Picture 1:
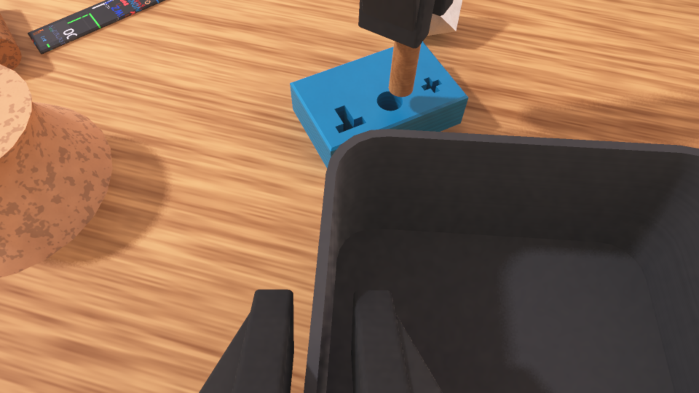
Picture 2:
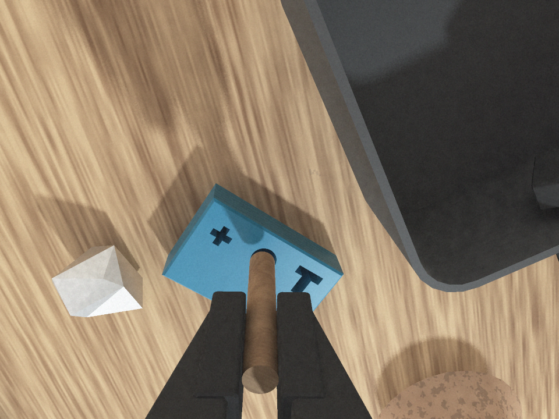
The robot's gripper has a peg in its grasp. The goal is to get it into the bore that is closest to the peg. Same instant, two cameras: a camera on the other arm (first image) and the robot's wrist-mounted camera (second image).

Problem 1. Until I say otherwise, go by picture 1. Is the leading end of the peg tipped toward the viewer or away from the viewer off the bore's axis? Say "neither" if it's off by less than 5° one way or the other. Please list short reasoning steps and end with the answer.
If it were straight, the peg would be seen about 43° from end-on
It's seen about 46° from end-on
Its back end leans 46 - 43 = 3° away from the viewer, so its leading end points toward the viewer
Final answer: neither

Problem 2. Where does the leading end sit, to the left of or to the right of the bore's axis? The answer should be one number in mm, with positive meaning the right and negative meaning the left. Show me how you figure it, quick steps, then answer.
Leading end at [400, 88], bore at [389, 100]
Gap along the axis ≈ 7.7 mm
Pushed straight in, it lands at [398, 102]
Its miss has a component of 9.1 px to the right
Scale that way ≈ 2.74 px/mm
Offset = 9.1 / 2.74 = 3.3 mm
Final answer: 3.3

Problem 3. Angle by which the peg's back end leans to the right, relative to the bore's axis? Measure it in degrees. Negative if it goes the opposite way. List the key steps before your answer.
Leading end at [400, 88]
10 mm back along its center line: [404, 66]
If it were straight, that would be at [403, 67]
The difference has a component of 0.2 px to the right
At about 2.98 px/mm, that's 0.2 / 2.98 = 0.1 mm
Its back end leans asin(0.1 / 10) = 1° that way, so its leading end points to the left
Final answer: 1
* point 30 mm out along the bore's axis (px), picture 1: [397, 37]
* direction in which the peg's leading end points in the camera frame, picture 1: [-0.02, 0.57, 0.82]
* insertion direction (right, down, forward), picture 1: [-0.01, 0.53, 0.85]
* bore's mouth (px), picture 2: [263, 260]
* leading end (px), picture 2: [262, 262]
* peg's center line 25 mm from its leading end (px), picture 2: [261, 305]
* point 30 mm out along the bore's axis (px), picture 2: [267, 308]
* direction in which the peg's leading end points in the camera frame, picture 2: [-0.03, -0.39, 0.92]
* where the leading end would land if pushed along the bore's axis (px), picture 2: [261, 252]

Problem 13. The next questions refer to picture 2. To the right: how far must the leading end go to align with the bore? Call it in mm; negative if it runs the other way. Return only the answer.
0.5

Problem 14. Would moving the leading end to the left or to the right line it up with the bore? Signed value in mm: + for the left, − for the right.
-0.5
